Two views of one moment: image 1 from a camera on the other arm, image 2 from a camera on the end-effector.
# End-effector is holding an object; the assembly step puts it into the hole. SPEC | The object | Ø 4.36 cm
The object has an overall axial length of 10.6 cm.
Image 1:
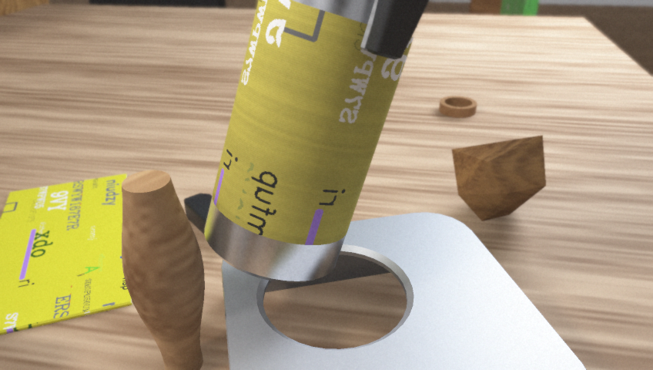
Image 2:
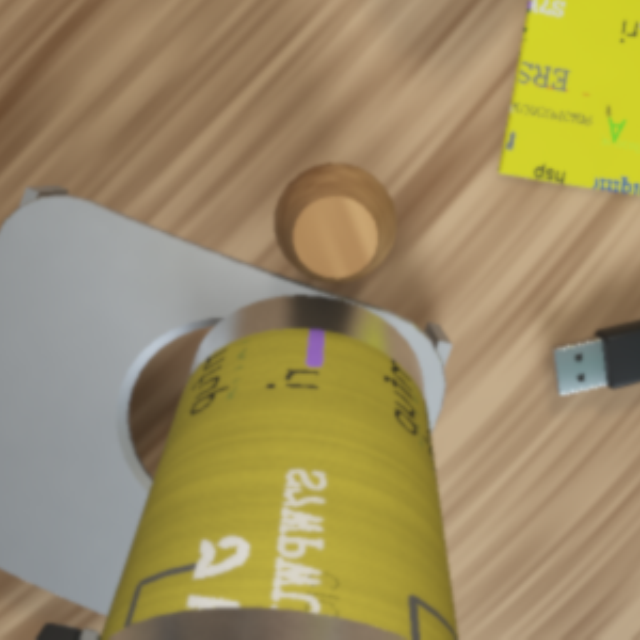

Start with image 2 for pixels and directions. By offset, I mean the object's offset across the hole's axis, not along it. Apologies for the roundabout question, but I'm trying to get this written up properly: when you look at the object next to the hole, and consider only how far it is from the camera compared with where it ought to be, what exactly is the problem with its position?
It's too close to the camera
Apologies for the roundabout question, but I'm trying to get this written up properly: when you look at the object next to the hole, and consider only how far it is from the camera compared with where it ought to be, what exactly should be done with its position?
Move it farther from the camera
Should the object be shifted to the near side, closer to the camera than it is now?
No
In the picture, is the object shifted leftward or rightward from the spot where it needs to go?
It's shifted rightward.
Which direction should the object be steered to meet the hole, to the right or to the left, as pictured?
It should be steered to the left.
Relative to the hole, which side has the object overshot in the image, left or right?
Right
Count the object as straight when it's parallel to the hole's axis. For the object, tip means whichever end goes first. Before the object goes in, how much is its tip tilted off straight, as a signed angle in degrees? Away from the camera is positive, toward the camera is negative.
-19.2°
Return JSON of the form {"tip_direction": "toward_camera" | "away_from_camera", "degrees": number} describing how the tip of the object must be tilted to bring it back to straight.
{"tip_direction": "away_from_camera", "degrees": 19.2}
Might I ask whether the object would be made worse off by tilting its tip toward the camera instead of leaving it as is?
Yes
